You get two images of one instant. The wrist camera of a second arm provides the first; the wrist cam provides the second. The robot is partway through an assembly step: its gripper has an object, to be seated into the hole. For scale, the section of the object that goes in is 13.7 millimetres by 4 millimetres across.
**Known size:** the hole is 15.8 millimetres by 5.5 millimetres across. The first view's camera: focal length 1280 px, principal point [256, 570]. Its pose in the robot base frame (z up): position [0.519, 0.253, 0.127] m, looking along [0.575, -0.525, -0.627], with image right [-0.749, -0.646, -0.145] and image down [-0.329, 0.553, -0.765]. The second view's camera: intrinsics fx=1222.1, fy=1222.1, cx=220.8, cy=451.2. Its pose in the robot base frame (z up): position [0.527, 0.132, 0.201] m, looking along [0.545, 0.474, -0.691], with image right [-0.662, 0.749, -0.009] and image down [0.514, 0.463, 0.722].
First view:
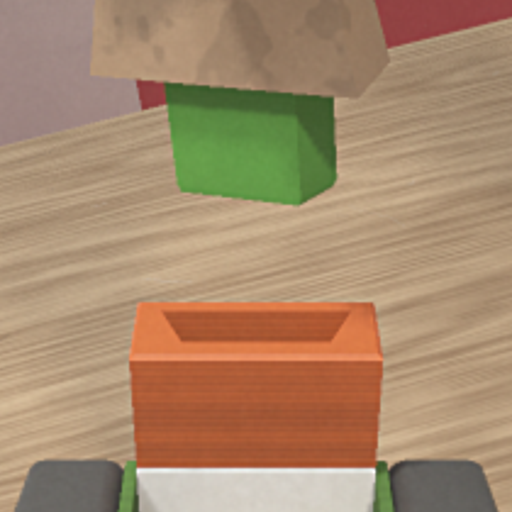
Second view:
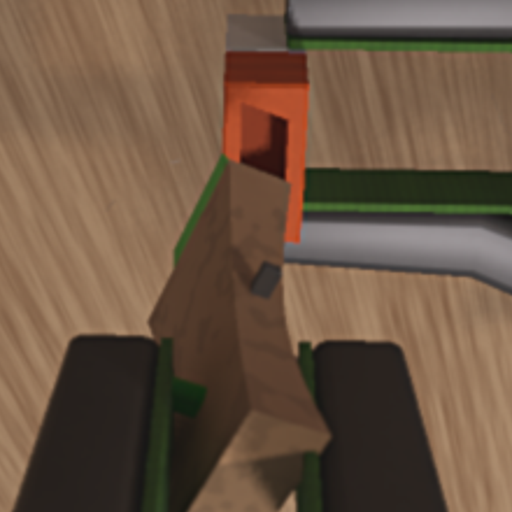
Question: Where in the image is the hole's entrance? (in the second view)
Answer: [263, 167]

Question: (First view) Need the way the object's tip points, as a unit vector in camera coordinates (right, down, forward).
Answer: [0.08, 0.74, 0.67]

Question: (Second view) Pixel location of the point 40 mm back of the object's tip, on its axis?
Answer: [228, 449]

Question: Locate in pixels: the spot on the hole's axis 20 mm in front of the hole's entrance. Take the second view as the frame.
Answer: [264, 249]

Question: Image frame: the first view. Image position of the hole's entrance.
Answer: [256, 326]

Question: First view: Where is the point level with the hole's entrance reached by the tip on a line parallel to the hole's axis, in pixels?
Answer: [249, 295]

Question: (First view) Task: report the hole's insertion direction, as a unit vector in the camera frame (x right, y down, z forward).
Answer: [0.00, 0.78, 0.62]

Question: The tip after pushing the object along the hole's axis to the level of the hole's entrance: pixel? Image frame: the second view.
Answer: [215, 171]

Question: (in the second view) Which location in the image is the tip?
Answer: [213, 207]

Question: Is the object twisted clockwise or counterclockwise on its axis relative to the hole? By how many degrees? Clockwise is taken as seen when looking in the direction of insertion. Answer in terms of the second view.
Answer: clockwise, 24°

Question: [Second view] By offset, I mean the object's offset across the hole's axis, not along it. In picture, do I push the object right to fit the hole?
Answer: Yes

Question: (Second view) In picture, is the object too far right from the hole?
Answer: No

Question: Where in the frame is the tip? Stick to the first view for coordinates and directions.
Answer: [248, 188]

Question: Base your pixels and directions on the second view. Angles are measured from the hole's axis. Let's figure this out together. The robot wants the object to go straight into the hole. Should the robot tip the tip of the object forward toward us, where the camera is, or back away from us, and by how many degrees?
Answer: Back away from us, 5 degrees.

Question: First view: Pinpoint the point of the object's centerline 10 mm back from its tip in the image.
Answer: [237, 62]

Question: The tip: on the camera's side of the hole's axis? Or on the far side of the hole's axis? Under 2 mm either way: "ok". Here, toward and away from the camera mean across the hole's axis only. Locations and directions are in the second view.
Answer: ok

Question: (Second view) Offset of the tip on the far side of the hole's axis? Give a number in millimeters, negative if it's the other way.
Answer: +1
